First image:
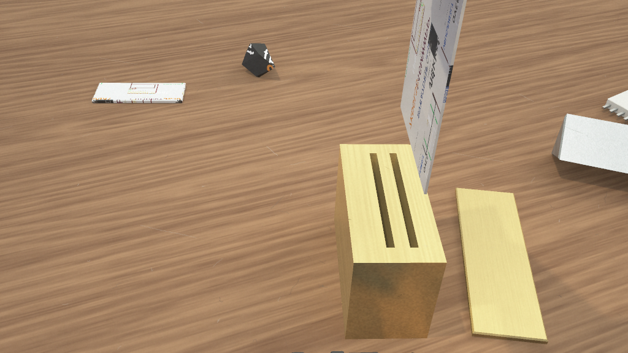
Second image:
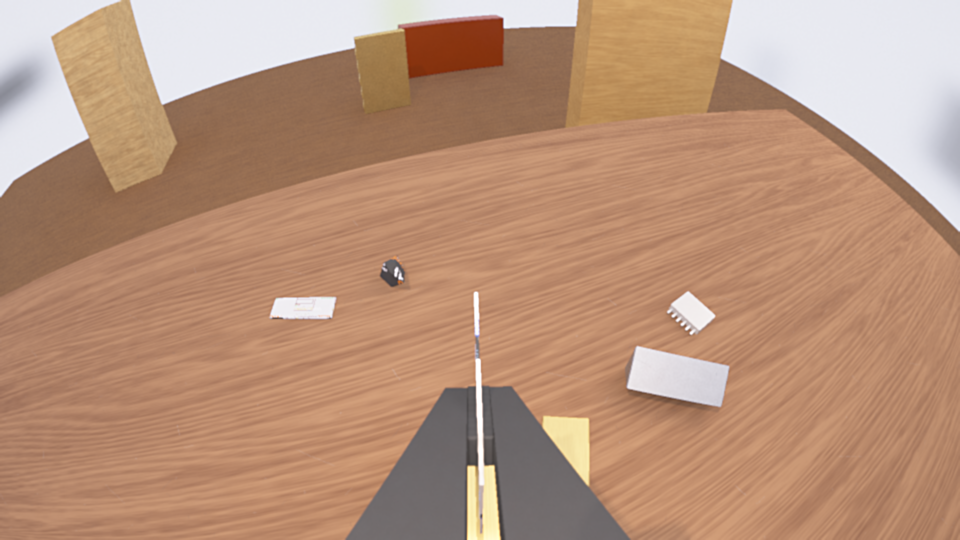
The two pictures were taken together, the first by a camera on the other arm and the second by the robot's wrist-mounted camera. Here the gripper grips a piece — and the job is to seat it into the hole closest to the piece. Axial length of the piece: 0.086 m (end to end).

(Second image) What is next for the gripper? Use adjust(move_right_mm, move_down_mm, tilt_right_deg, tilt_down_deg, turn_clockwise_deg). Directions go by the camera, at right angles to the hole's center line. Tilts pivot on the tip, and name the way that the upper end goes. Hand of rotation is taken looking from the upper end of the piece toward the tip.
adjust(-0.4, 0.2, 0, 0, 0)
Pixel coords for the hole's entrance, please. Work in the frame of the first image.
[402, 196]
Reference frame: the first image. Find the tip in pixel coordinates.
[412, 146]
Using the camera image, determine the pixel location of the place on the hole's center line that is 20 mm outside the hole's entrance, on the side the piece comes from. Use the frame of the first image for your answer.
[409, 156]
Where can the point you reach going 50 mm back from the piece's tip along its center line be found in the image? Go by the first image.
[434, 21]
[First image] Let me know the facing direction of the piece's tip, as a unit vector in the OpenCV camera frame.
[-0.03, 0.77, 0.64]
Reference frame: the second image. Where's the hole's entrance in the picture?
[478, 486]
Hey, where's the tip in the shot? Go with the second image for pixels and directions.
[479, 472]
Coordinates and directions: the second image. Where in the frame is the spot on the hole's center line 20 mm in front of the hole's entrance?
[478, 475]
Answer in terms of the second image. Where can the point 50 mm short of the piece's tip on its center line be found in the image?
[479, 430]
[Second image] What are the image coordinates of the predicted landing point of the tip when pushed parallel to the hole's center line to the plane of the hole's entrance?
[479, 485]
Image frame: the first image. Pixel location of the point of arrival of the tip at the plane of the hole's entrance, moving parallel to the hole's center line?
[403, 195]
